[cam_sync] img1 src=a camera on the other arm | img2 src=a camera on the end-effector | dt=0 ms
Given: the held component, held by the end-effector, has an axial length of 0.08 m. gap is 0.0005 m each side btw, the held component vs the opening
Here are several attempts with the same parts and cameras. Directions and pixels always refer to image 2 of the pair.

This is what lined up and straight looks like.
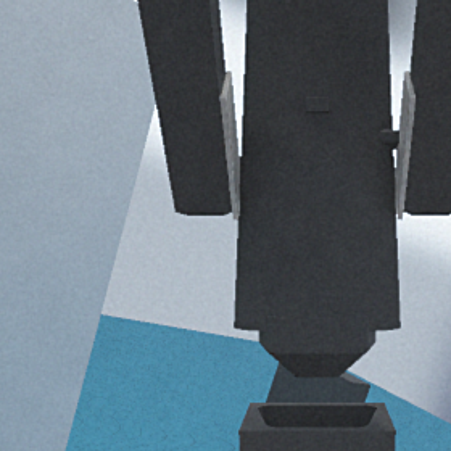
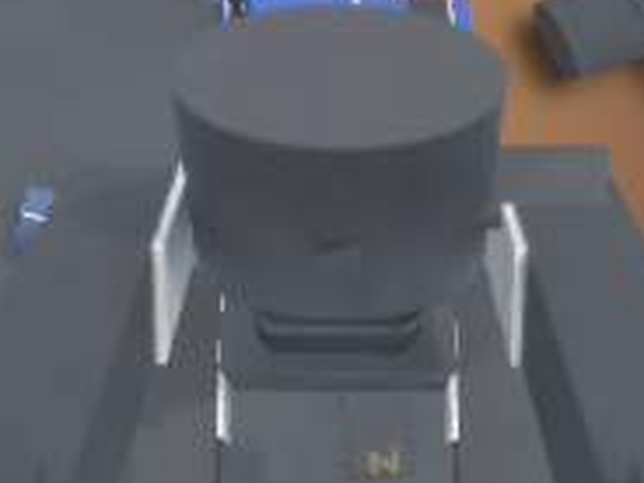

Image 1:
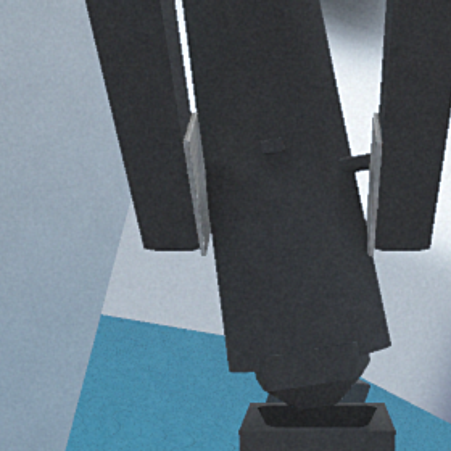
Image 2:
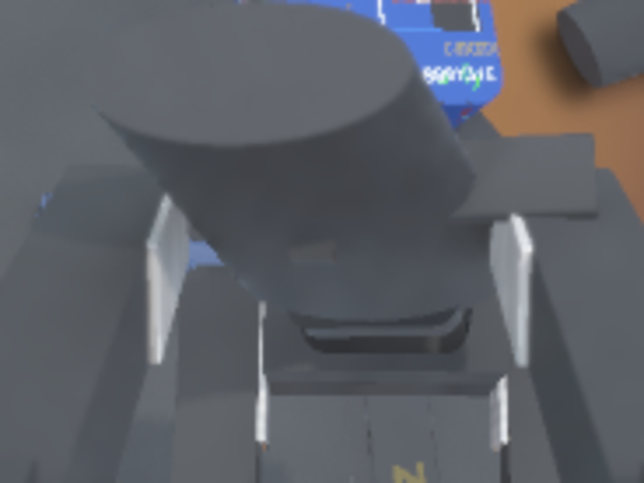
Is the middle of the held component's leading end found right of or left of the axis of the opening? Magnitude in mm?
0.0 mm
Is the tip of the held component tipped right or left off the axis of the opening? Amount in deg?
right, 9°
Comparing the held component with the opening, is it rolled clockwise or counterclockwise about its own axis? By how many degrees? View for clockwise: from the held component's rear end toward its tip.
0°
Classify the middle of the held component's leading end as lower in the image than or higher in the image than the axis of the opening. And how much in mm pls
higher, 0.4 mm
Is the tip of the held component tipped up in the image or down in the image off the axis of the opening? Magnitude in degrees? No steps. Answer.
0°
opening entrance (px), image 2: [384, 283]
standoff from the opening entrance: 2.8 mm

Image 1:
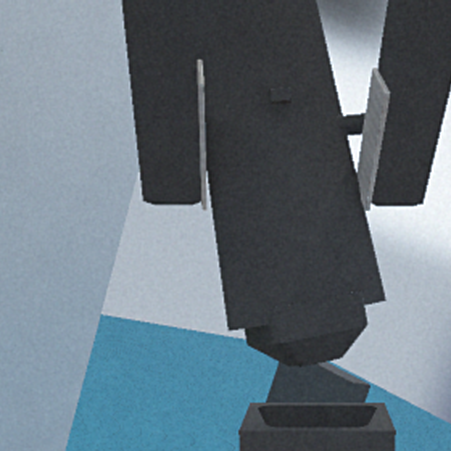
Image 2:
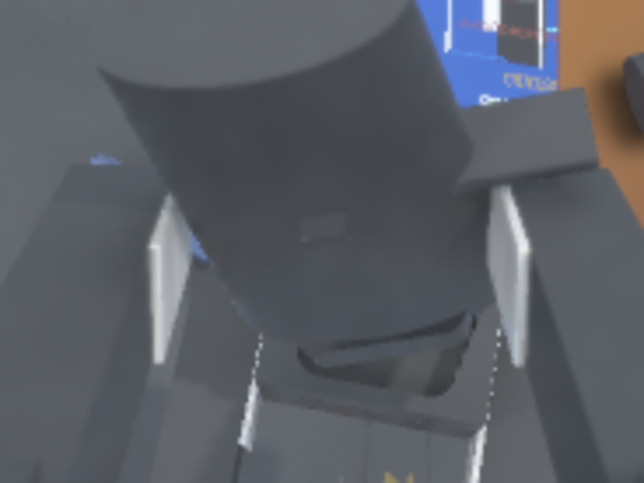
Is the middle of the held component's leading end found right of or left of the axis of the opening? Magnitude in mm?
right, 0.2 mm
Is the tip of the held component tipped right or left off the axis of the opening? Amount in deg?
right, 9°
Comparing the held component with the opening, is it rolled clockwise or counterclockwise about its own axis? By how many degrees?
counterclockwise, 18°
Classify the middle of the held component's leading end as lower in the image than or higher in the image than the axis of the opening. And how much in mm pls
higher, 0.3 mm
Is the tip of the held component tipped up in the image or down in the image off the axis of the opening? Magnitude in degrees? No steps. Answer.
down, 6°
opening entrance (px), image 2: [383, 319]
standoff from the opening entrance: 11.6 mm

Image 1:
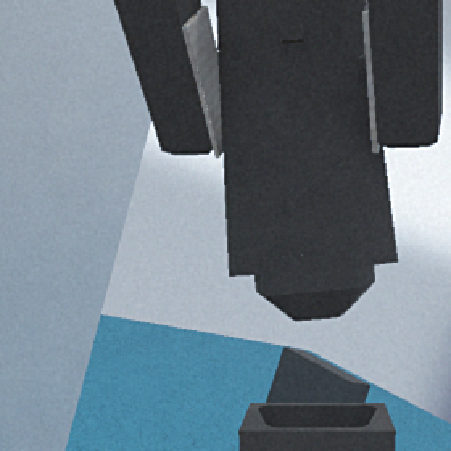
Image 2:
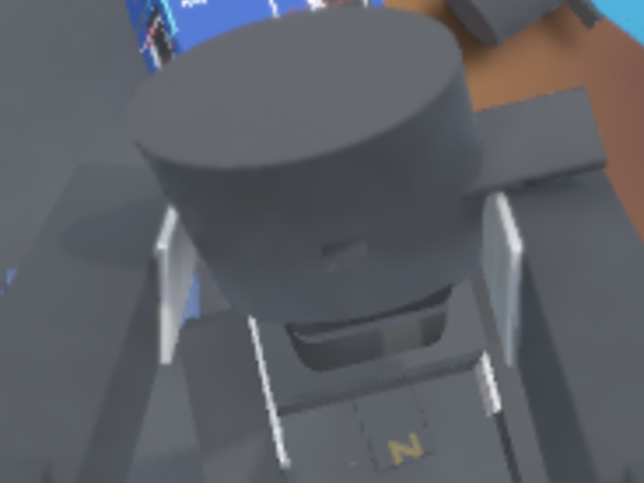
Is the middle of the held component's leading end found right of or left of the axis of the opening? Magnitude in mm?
0.0 mm
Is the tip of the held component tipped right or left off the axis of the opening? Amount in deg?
right, 5°
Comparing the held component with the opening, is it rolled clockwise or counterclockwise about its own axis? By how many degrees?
clockwise, 1°
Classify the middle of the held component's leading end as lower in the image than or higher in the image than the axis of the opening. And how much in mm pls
lower, 0.1 mm
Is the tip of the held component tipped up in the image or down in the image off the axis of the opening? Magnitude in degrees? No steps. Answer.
up, 1°
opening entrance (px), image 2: [362, 296]
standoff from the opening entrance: 20.9 mm

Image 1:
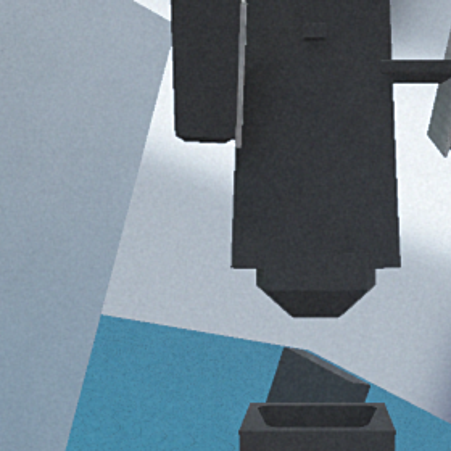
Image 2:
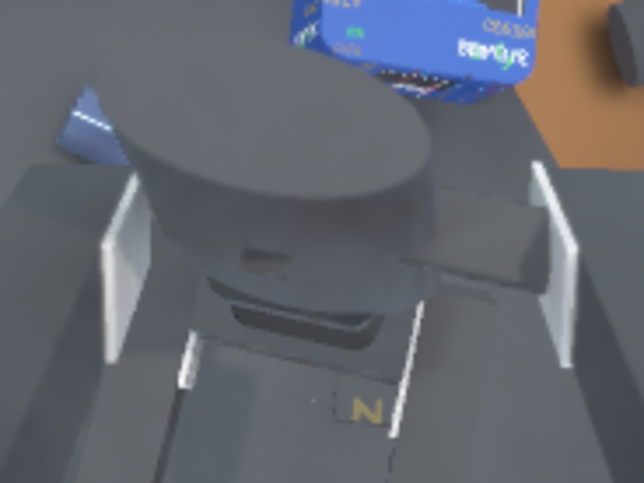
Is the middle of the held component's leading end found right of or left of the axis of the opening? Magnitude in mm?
left, 0.2 mm
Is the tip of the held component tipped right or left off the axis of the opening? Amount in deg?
0°
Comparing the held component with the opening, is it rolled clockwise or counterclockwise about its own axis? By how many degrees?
0°
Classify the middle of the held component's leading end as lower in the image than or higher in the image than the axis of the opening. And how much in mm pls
higher, 0.2 mm
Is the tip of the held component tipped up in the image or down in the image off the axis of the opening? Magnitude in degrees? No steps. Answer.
0°
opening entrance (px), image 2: [312, 276]
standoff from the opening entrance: 21.2 mm
